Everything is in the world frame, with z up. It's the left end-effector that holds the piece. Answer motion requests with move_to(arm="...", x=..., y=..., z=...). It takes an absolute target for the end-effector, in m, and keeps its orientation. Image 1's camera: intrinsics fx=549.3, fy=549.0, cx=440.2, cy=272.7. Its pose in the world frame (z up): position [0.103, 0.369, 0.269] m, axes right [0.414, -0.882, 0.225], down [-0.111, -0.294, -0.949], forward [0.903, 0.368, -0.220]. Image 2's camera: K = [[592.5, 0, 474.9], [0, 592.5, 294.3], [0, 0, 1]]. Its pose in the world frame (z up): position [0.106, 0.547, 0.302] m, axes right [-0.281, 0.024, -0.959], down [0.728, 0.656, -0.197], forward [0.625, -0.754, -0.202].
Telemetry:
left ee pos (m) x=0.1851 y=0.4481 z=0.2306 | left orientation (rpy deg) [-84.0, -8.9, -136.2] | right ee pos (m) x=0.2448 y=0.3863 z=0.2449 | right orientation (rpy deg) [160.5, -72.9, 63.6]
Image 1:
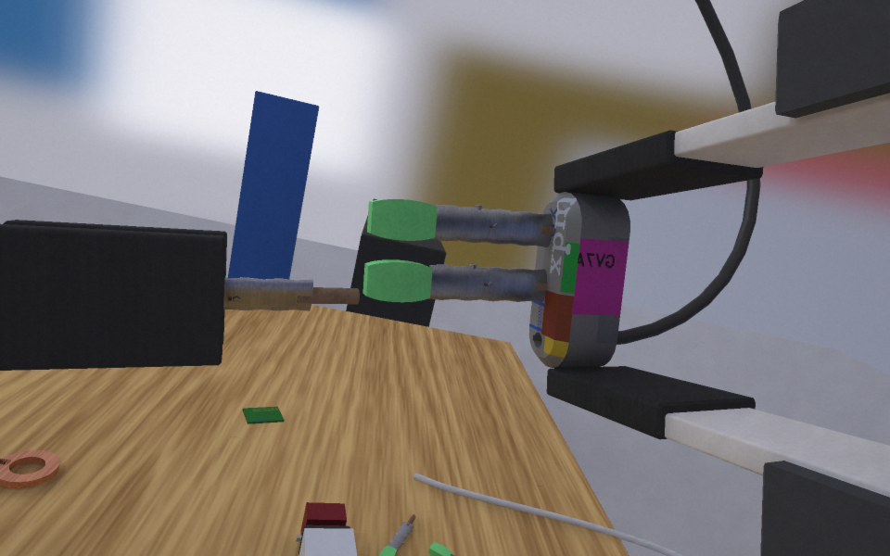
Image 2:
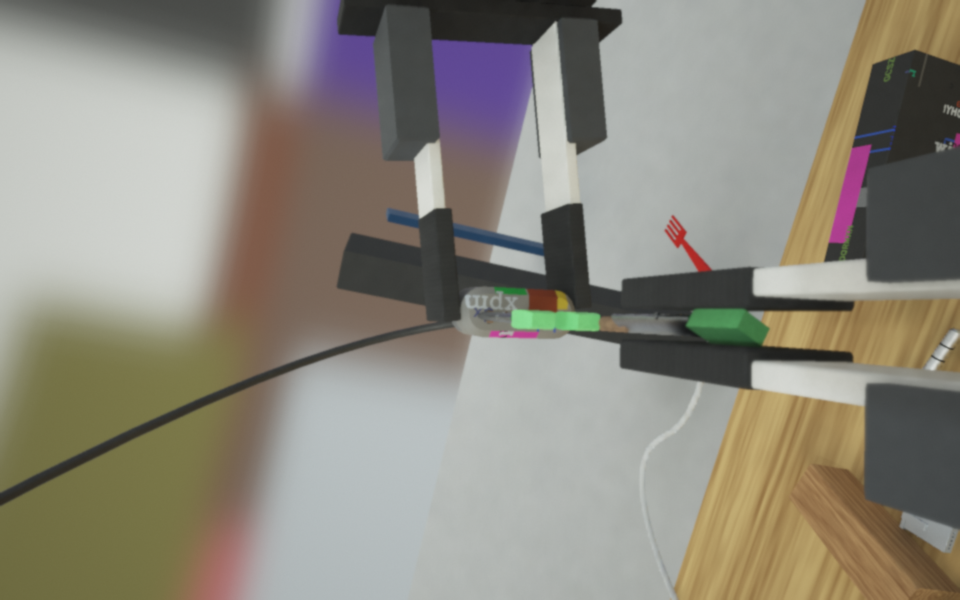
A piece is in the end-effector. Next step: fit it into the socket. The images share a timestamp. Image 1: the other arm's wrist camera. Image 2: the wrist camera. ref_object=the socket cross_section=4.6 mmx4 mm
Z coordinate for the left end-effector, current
0.2306 m
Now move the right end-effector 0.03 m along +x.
move_to(arm="right", x=0.2748, y=0.3863, z=0.2449)
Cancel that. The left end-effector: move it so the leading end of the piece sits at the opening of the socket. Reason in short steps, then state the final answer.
Now at x=0.1851 y=0.4481 z=0.2306
Move by x=0.0313 y=-0.0351 z=-0.0051
x: 0.1851 + 0.0313 = 0.2164
y: 0.4481 - 0.0351 = 0.4130
z: 0.2306 - 0.0051 = 0.2255
So: move_to(arm="left", x=0.2164, y=0.4130, z=0.2255)
